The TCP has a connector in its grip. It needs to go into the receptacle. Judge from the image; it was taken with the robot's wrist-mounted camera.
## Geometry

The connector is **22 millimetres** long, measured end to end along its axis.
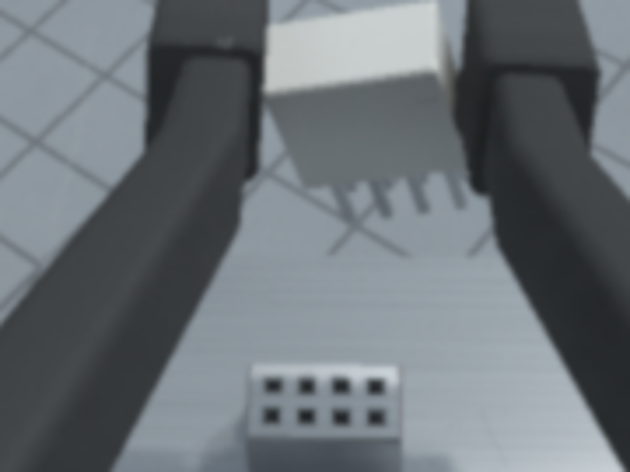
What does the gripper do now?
Tilt the connector's rear end 13° to the right, pivoting on its bottom. Move the connector 8 mm to the left and 7 mm nearer to the camera. Then guide it straight in.

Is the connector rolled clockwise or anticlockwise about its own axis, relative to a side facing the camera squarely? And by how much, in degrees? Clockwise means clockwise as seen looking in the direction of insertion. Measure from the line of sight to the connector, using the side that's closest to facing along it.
Clockwise, 17°

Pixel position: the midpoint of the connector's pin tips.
(405, 196)

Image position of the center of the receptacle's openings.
(323, 400)

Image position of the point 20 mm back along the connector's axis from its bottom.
(354, 61)

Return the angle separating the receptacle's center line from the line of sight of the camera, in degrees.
29°

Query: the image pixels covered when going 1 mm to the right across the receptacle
9.9

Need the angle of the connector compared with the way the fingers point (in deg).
68°

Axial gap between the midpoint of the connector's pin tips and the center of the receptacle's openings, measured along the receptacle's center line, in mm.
25 mm

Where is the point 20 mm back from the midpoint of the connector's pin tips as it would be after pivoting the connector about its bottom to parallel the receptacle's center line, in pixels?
(407, 58)
